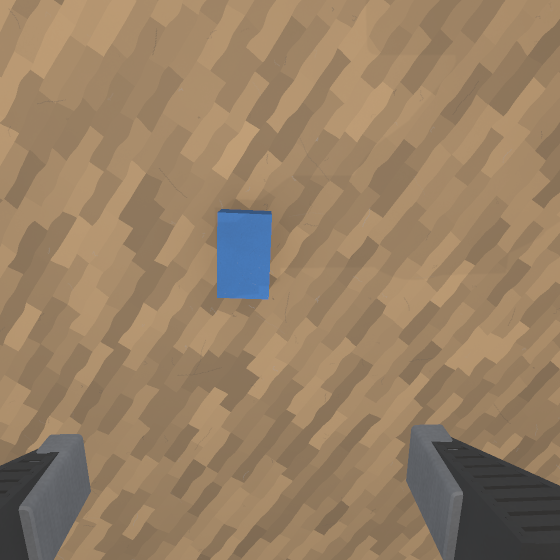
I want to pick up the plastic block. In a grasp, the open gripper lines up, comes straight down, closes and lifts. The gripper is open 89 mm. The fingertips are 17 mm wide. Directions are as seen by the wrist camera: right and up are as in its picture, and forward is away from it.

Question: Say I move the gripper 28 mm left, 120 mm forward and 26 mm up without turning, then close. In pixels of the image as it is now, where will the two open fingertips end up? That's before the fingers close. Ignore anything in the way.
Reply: (141, 322) and (294, 320)

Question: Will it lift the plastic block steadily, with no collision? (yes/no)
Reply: no

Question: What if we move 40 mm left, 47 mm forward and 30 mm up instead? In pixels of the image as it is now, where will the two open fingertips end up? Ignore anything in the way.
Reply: (44, 330) and (270, 326)

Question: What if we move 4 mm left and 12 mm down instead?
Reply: (72, 507) and (393, 496)

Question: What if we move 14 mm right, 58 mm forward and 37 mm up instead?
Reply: (189, 311) and (396, 308)

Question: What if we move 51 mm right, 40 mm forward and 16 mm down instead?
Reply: (274, 455) and (505, 448)
